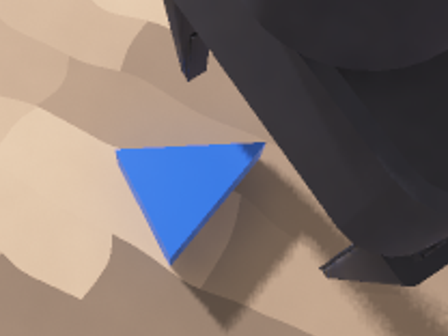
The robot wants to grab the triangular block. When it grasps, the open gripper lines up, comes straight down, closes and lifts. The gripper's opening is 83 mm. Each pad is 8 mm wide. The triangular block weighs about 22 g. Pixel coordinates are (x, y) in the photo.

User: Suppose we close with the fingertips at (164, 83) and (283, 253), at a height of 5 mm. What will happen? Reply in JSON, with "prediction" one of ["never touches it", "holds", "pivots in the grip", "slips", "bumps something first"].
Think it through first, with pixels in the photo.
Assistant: Way in: clear.
The fingers overlap it by 16 mm from their tips.
Width at the pads: 16 mm
Once gripped, the pads press on it about 25° from head-on.
Weight: about 22 g
Center of mass: (183, 189), 19 mm horizontally from the middle of where it's gripped
The pads can hold that.
Answer: {"prediction": "holds"}
